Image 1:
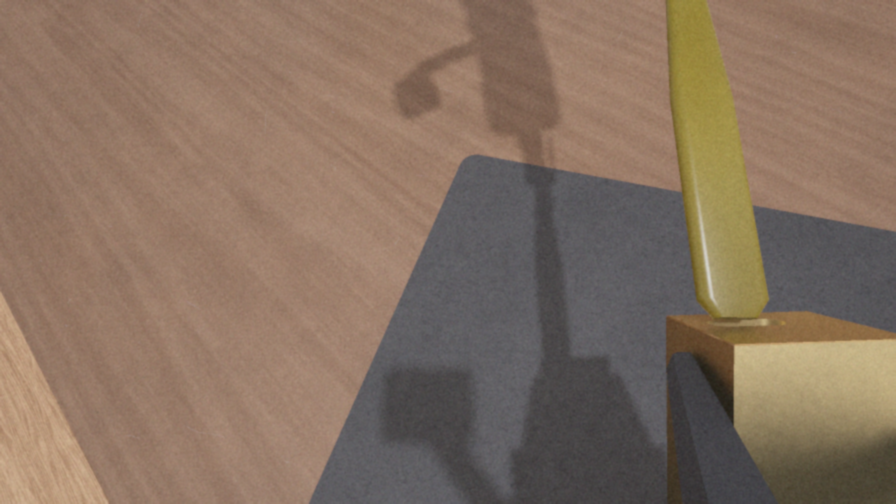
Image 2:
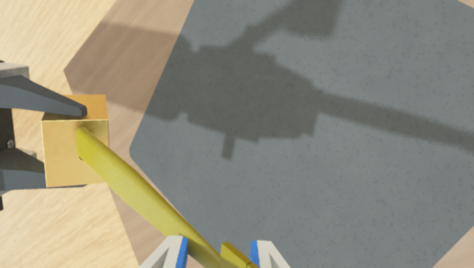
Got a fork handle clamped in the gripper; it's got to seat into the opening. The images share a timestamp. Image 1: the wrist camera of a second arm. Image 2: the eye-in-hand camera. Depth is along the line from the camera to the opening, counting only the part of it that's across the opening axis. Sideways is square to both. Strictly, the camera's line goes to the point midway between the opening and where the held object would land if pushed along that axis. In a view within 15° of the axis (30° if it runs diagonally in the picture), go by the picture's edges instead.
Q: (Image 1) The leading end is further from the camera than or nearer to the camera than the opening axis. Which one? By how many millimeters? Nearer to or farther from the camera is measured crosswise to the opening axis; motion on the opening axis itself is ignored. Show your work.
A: Image 1: leading end at (735, 318), opening at (746, 322)
Image 2: leading end at (78, 139), opening at (85, 145)
Let g be the gap along the axis, d the offset away from image 1's camera, and s the offset to the right in image 1
s ≈ -2.1 mm
In image 1 it looks 0.7 mm out along the axis: 0.98 g + 0.18 d = 0.7
In image 2 it looks -3.0 mm across the axis (right is positive): 0.91 d - 0.42 s = -3.0
Solving: g = 1.5 mm, d = -4.3 mm
So: nearer, 4.3 mm
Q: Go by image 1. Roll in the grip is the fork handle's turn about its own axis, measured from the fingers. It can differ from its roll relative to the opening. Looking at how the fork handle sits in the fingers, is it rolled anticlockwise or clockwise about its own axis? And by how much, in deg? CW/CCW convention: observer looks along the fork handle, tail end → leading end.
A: clockwise, 3°
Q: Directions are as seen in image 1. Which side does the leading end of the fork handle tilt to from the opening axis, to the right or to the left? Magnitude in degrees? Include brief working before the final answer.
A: Leading end at (735, 318)
50 mm back along its center line: (703, 116)
If it were straight, that would be at (735, 82)
The difference has a component of 34.3 px to the left
At about 5.01 px/mm, that's 34.3 / 5.01 = 6.8 mm
Its tail end leans asin(6.8 / 50) = 8° that way, so its leading end points to the right
So: right, 8°
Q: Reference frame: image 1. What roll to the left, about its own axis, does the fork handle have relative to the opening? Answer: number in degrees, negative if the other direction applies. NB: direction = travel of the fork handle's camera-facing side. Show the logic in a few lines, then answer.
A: Across its leading end, its midline runs from (714, 318) to (756, 318)
Matched to the opening, that would run from (714, 318) to (756, 318)
So it's rolled about 0°
So: 0
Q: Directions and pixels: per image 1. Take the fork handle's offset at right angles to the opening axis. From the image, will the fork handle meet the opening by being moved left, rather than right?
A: No
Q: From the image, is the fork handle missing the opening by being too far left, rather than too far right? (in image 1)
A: Yes
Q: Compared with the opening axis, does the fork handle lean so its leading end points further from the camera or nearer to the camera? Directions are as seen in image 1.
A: nearer
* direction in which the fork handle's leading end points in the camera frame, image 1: [-0.02, 0.95, -0.31]
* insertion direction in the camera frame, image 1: [0.03, 1.00, 0.06]
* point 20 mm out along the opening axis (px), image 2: (84, 160)
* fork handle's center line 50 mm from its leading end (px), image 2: (125, 181)
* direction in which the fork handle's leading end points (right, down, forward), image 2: [-0.65, -0.32, 0.69]
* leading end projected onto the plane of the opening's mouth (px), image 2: (78, 138)
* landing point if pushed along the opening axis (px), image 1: (735, 325)
